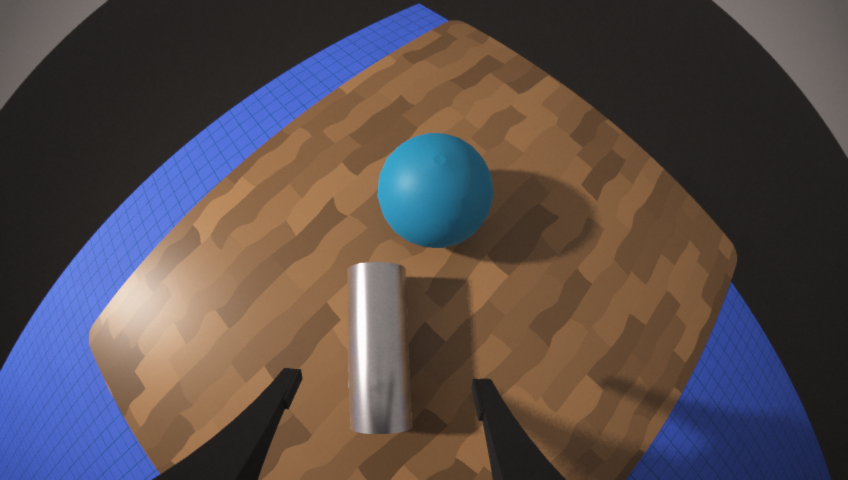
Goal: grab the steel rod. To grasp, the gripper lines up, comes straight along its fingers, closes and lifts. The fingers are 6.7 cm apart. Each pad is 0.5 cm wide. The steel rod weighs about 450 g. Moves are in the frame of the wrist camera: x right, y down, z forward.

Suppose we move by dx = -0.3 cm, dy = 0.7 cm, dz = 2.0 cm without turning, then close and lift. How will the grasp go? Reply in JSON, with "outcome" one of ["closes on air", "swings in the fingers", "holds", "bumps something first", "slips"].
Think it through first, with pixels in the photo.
Open fingertips: [311, 371] and [458, 380]
Their height above the table: 3.1 cm
Way in: clear.
The fingers overlap it by 0.1 cm from their tips.
They meet a corner or a slope.
That's too steep for friction to hold.
Answer: {"outcome": "slips"}

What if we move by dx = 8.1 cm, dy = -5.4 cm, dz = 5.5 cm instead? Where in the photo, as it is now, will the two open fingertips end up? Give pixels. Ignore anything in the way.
[485, 238] and [597, 243]

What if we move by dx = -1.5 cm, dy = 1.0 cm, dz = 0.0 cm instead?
[271, 391] and [433, 405]

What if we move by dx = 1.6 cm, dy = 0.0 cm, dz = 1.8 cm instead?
[350, 361] and [502, 365]
